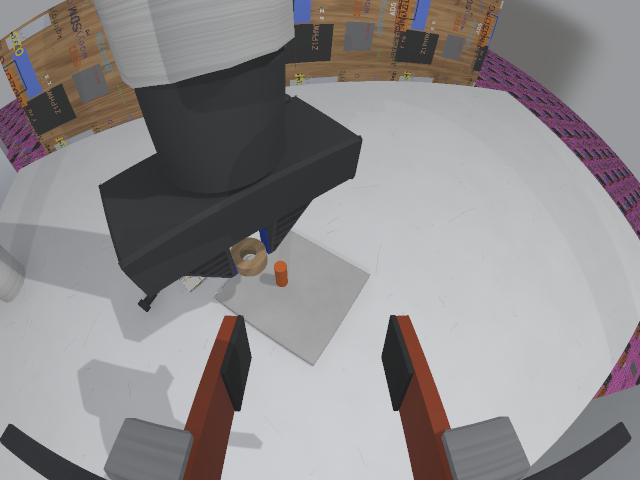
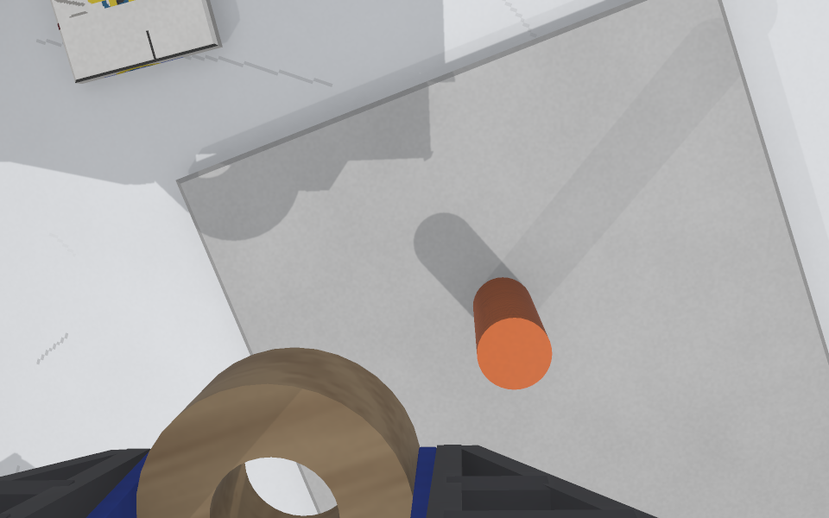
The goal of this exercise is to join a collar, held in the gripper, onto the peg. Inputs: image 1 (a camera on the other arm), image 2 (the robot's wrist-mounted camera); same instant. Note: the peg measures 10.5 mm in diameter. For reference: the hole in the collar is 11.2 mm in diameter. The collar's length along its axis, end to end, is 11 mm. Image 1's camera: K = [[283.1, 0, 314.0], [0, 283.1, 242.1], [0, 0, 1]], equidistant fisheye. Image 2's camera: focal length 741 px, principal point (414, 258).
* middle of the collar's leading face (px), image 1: (250, 261)
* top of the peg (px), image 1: (280, 266)
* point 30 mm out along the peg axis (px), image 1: (278, 245)
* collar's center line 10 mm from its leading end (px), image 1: (248, 253)
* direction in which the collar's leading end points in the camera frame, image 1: [-0.05, 0.56, 0.83]
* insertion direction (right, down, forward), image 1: [-0.05, 0.56, 0.83]
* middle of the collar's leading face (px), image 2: (300, 463)
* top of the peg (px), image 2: (514, 354)
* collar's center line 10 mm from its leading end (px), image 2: (276, 515)
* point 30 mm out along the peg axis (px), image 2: (536, 443)
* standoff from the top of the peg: 33.1 mm
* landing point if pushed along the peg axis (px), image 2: (349, 359)
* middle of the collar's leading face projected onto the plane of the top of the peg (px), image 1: (256, 282)
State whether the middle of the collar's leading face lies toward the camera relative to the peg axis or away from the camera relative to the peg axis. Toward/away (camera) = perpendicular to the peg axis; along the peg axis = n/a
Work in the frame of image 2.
away
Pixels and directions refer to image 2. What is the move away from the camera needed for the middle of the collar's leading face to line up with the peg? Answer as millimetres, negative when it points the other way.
-3.8
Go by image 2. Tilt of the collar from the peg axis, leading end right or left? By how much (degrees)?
0°
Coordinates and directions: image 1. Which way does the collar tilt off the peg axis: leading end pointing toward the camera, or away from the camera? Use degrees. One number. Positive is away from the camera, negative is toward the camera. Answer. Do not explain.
0
